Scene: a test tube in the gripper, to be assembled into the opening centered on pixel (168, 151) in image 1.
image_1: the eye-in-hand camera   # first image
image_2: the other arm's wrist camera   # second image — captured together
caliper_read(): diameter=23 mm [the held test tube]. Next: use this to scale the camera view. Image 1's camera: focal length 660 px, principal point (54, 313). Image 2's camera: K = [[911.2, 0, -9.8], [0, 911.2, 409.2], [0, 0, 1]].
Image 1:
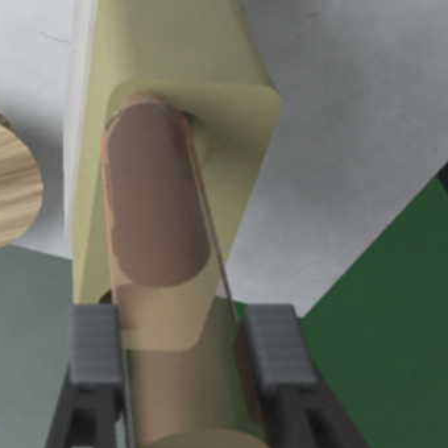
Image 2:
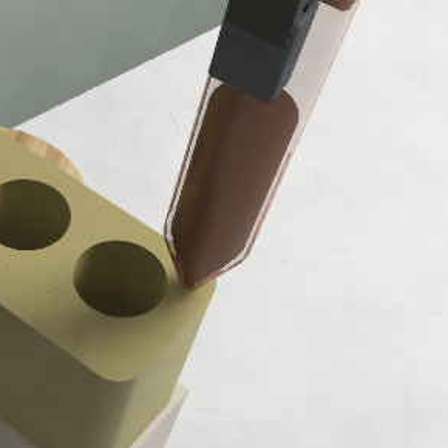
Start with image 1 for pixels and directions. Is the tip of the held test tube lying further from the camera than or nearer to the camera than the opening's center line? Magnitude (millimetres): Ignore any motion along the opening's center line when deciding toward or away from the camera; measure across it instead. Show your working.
Image 1: tip at (138, 100), opening at (168, 151)
Image 2: tip at (190, 282), opening at (120, 278)
Let g be the gap along the axis, d the offset away from image 1's camera, and s the offset to the right in image 1
s ≈ -5.8 mm
In image 1 it looks -15.2 mm out along the axis: 0.58 g + 0.82 d + 0.02 s = -15.2
In image 2 it looks 19.1 mm across the axis (right is positive): -0.99 d - 0.11 s = 19.1
Solving: g = 0.4 mm, d = -18.6 mm
Answer: 18.6 mm nearer
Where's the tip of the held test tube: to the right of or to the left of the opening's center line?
Left
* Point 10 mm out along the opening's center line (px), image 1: (173, 171)
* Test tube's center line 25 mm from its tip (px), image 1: (147, 152)
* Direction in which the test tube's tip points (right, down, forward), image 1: [0.00, -0.74, 0.67]
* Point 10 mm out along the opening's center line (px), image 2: (125, 255)
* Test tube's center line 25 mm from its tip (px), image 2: (212, 223)
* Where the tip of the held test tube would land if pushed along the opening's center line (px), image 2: (190, 283)
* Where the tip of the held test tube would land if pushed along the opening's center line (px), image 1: (138, 100)
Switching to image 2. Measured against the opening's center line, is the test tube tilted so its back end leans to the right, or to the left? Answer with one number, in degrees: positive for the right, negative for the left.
0
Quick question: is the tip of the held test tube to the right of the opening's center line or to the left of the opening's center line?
Right
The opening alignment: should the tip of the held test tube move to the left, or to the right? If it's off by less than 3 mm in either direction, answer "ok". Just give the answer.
Left
